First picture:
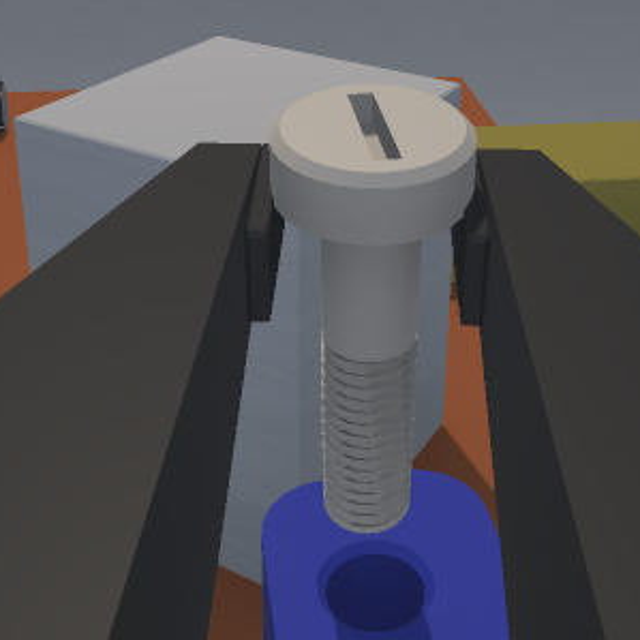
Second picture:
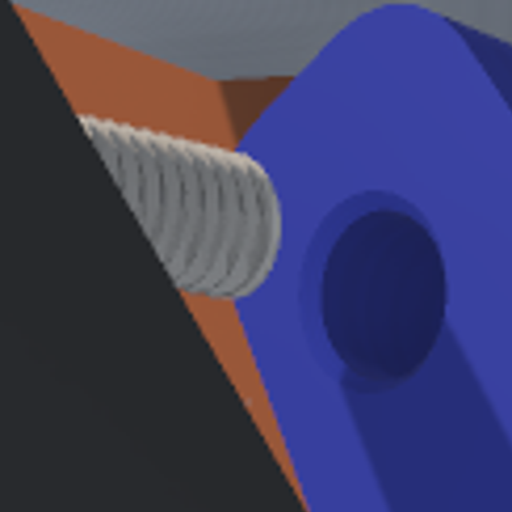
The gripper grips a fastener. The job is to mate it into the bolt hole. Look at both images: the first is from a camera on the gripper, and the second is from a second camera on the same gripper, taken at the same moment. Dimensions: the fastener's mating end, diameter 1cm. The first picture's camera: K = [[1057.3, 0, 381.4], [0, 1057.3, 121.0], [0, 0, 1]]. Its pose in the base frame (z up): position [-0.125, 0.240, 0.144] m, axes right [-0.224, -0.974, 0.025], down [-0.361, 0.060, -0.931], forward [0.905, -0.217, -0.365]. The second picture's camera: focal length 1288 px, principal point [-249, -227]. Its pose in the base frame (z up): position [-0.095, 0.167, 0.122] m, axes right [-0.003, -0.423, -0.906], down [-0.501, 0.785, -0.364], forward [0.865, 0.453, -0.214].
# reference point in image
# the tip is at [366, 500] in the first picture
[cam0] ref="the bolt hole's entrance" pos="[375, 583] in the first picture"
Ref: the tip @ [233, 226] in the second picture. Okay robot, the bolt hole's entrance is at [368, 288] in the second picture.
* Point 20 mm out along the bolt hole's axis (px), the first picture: [379, 439]
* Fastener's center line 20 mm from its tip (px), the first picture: [369, 361]
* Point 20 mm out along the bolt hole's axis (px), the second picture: [126, 204]
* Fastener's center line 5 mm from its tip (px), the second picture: [174, 212]
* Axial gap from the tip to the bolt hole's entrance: 10 mm
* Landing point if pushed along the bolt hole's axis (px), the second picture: [347, 266]
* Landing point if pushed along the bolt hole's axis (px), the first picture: [365, 569]
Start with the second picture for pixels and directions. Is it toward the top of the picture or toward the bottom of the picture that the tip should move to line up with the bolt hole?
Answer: Down
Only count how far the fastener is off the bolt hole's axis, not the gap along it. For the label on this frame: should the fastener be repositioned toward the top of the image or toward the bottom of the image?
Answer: Bottom
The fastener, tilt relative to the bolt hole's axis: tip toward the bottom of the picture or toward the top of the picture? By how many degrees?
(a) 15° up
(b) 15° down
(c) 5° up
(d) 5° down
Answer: c
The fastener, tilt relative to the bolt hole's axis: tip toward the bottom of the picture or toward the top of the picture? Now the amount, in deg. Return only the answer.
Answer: Up, 5°
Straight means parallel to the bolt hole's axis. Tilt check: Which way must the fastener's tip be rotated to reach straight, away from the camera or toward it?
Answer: The tip must be rotated 4° toward the camera.
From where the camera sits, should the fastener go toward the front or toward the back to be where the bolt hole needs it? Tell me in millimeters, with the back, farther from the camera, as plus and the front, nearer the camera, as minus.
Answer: -2 mm
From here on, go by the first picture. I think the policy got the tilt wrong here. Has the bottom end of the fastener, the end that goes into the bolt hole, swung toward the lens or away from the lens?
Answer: away
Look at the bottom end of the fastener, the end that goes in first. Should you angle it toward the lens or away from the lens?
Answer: toward
